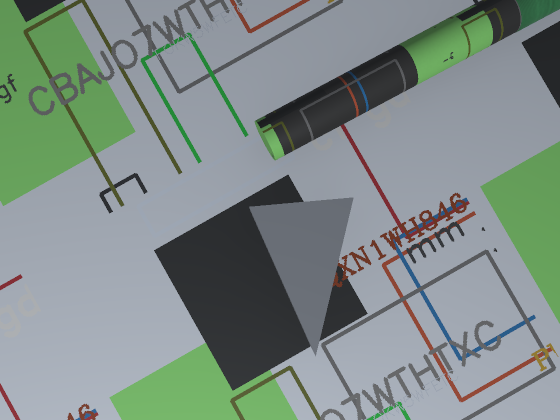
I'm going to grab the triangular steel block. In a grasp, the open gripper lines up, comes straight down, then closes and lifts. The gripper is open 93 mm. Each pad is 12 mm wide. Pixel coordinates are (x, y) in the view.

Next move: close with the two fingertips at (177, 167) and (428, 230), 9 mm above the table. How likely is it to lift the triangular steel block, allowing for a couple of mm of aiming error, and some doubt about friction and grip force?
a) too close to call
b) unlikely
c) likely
a
